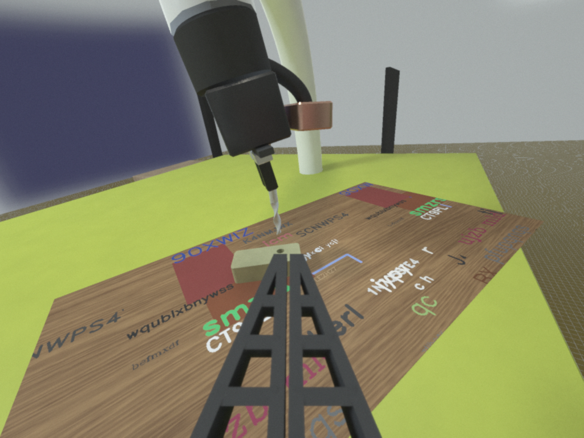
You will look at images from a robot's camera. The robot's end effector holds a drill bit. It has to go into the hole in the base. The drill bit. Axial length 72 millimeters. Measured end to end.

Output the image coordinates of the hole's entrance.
(280, 250)
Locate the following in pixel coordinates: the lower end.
(278, 232)
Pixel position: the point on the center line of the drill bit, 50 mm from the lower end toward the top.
(273, 193)
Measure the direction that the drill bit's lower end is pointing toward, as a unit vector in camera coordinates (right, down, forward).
[0.11, 0.90, 0.43]
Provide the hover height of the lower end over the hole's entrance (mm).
26 mm
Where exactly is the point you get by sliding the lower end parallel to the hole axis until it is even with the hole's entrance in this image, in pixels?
(281, 250)
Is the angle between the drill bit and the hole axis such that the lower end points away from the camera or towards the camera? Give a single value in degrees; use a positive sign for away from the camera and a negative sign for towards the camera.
0
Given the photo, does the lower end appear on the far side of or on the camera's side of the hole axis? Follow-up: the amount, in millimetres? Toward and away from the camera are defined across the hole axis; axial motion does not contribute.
Hard to tell from this view: probably between 3 mm to the camera's side and 7 mm to the far side. I'd look again from closer, or from another side.
